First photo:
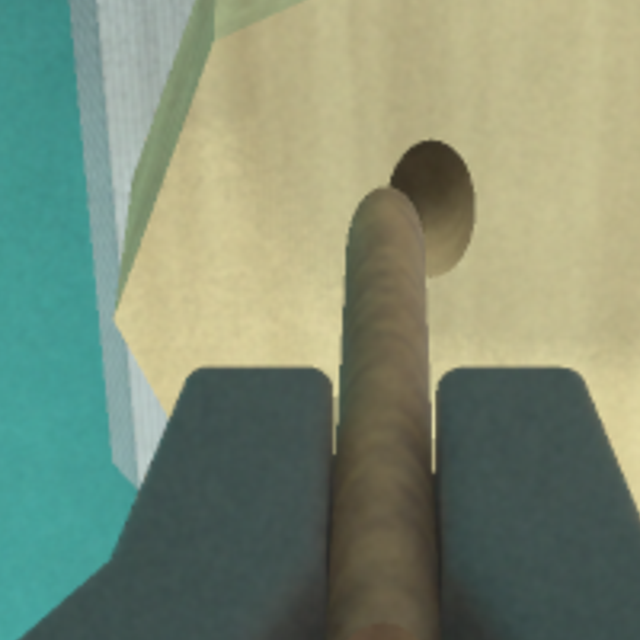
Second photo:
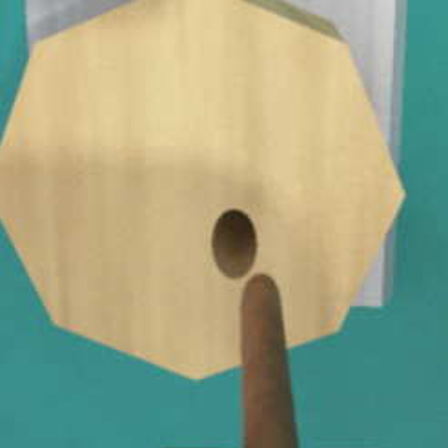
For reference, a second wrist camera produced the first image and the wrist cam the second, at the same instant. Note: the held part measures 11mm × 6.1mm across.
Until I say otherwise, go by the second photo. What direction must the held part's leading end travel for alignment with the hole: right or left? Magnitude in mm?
left, 5.0 mm

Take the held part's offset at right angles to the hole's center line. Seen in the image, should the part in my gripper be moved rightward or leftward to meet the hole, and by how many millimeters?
Leftward, 5.0 mm

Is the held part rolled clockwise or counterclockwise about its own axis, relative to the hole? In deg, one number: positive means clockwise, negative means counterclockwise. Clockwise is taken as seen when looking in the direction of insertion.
+1

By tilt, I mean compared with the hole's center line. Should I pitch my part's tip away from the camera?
Yes.

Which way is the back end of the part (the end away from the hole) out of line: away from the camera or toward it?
Away from the camera

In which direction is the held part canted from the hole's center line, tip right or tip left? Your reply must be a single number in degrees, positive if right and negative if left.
-4

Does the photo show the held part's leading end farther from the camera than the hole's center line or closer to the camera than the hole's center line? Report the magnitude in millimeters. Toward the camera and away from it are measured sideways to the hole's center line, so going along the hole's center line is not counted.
farther, 2.6 mm
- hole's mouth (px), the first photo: (430, 209)
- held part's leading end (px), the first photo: (385, 254)
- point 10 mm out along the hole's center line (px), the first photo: (440, 257)
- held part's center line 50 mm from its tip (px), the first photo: (383, 584)
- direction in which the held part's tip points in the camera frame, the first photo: [0.03, -0.45, 0.89]
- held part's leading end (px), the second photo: (260, 307)
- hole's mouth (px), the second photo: (234, 244)
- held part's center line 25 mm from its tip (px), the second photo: (268, 418)
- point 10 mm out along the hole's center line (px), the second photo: (230, 269)
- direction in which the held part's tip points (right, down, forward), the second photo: [0.00, -0.29, 0.96]
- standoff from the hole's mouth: 15.9 mm
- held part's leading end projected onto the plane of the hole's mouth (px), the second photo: (262, 262)
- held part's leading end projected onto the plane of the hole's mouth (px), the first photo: (374, 178)

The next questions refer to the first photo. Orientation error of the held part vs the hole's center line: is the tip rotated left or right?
right
